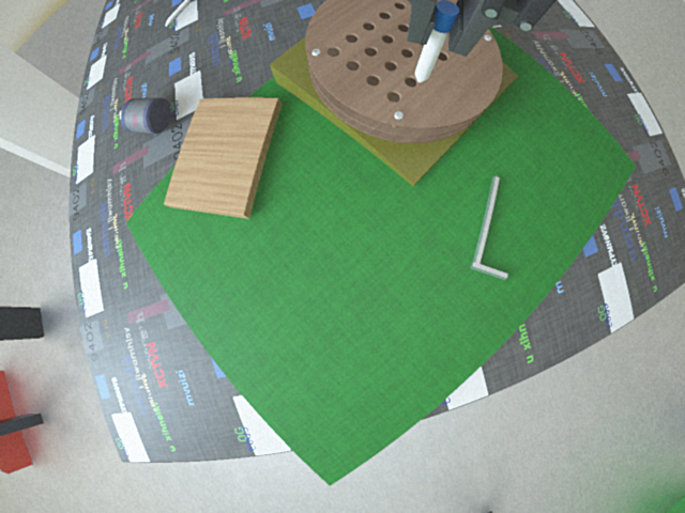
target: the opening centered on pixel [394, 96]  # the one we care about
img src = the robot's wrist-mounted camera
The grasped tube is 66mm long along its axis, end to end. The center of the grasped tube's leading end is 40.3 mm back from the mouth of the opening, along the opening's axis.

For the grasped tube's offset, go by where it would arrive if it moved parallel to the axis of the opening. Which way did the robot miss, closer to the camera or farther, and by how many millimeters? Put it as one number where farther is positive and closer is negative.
-7 mm

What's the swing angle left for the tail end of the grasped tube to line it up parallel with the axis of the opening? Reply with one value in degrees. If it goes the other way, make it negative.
-1
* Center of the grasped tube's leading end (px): x=419, y=81
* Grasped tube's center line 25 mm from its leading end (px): x=428, y=57
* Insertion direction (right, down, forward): [-0.02, 0.01, 1.00]
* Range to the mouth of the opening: 24.2 cm
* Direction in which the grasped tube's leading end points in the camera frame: [0.00, 0.02, 1.00]
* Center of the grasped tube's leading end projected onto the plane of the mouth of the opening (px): x=407, y=109
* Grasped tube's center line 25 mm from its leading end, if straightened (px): x=429, y=57
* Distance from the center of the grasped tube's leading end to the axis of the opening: 1.4 cm
